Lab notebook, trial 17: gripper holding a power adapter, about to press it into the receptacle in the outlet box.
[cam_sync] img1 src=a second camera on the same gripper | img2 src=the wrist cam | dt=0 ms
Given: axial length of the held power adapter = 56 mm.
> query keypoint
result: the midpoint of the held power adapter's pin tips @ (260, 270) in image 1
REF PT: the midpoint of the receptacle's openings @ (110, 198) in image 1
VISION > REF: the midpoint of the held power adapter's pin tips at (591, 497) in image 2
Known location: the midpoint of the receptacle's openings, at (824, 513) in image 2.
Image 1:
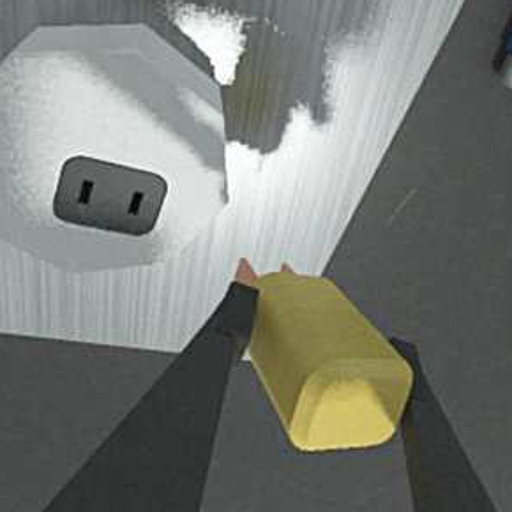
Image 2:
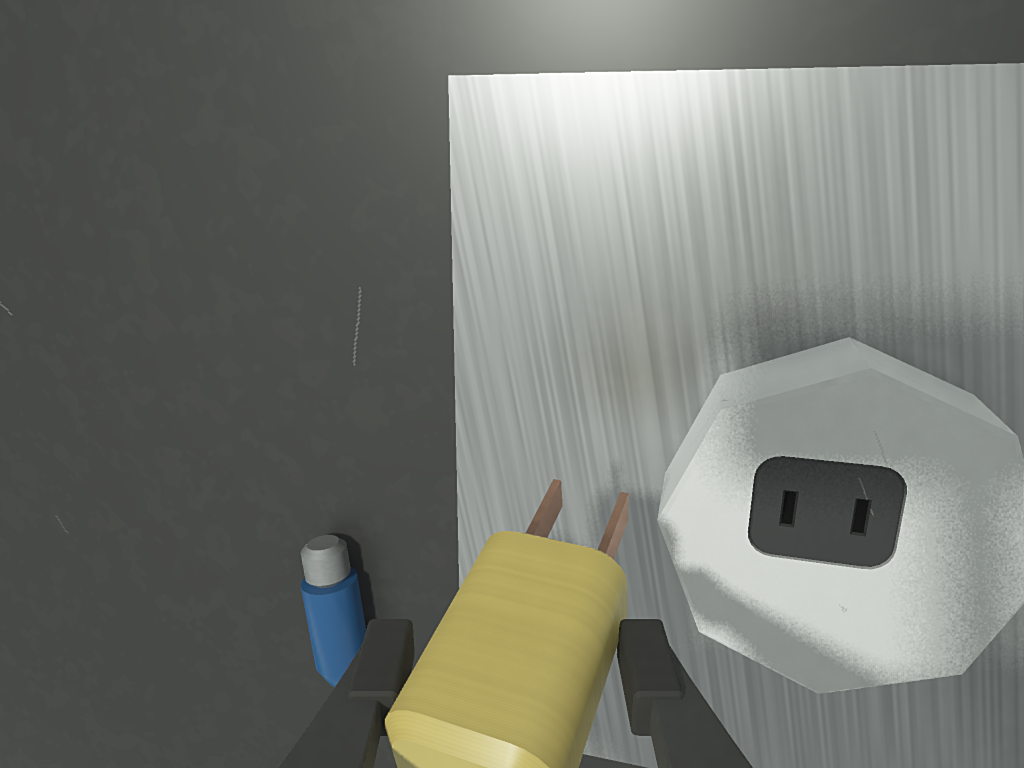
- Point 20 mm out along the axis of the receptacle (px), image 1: (98, 245)
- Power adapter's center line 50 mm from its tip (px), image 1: (344, 389)
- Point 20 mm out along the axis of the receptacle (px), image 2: (840, 569)
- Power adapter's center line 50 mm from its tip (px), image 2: (483, 742)
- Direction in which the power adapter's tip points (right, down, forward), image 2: [0.36, -0.53, 0.77]
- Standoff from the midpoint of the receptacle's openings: 13.2 mm
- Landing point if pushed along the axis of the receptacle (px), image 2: (601, 469)
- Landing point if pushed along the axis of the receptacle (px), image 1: (255, 240)
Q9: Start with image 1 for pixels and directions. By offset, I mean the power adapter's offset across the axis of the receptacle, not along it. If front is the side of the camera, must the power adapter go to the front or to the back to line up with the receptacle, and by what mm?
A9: To the front, 15.7 mm.
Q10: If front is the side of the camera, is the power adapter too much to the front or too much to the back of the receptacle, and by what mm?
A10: Too much to the back, 15.7 mm.
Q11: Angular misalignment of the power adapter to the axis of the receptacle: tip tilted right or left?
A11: Left
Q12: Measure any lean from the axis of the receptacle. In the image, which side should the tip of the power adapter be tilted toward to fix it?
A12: Right
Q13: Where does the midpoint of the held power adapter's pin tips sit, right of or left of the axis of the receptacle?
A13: Right
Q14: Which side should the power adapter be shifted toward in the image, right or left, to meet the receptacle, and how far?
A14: Left, 39.5 mm
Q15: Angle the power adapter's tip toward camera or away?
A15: toward
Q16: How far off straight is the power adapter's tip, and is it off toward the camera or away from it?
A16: 13.1°, away from the camera
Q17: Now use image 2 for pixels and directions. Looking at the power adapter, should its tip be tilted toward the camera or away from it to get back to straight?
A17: away
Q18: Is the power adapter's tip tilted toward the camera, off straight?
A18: Yes.
